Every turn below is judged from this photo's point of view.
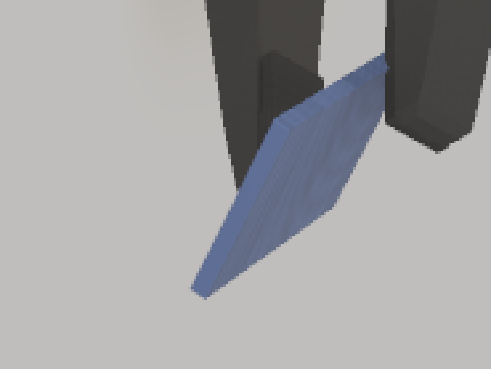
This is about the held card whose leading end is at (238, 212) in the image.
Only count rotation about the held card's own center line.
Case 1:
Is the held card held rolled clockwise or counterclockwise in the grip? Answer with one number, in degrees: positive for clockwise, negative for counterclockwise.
-31
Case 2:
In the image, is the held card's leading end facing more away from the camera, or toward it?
toward
